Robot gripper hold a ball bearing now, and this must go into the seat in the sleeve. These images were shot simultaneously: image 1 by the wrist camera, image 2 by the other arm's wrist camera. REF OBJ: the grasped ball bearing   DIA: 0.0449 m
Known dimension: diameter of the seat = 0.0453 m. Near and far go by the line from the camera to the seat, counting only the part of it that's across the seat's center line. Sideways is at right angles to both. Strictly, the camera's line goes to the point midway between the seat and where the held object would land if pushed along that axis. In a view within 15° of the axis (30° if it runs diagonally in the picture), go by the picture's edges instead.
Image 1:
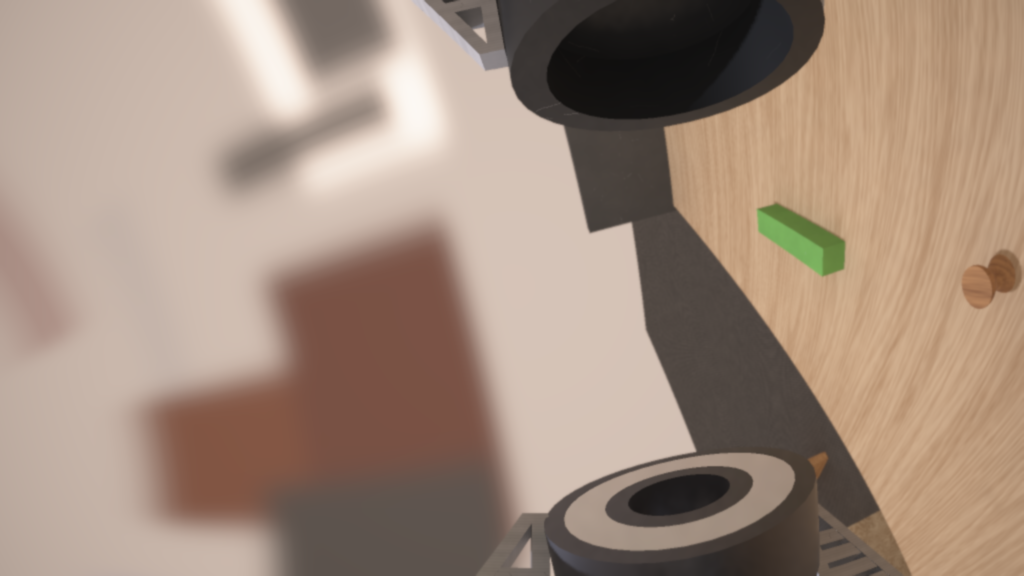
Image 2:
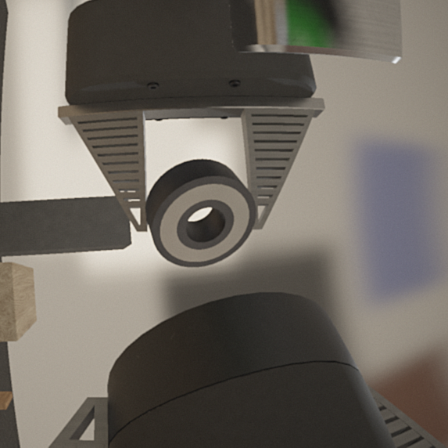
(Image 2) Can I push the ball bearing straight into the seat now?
Not yet. Tilt the ball bearing's back end 2° to the right and 5° further from the camera, pivoting on its leading end. Move the ball bearing 9.8 mm to the left and 5.8 mm nearer to the camera. Then push it straight in.
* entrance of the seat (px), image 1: [673, 64]
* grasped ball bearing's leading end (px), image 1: [678, 493]
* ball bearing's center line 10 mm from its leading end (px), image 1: [686, 545]
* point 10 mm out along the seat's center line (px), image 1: [689, 114]
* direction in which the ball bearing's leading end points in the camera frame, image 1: [-0.20, -0.97, 0.15]
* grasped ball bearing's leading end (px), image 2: [206, 225]
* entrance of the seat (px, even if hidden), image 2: [225, 378]
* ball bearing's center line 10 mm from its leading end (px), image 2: [198, 212]
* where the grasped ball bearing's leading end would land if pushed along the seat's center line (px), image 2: [266, 375]
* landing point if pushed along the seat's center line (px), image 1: [610, 73]
